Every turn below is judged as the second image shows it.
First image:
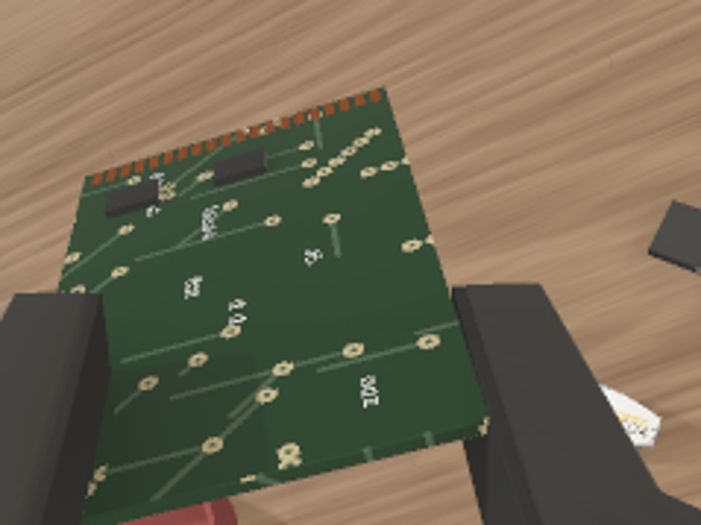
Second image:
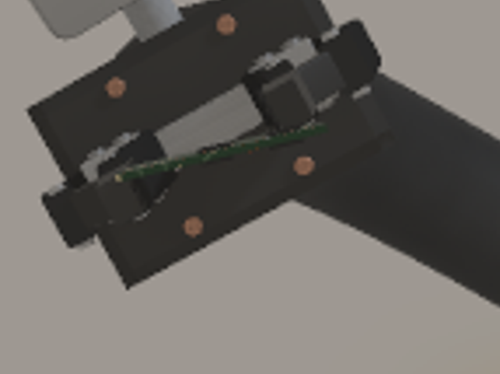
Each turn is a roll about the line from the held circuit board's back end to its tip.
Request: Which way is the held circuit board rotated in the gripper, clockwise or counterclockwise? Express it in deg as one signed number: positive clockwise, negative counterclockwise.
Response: +16
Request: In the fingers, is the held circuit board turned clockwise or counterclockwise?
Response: clockwise
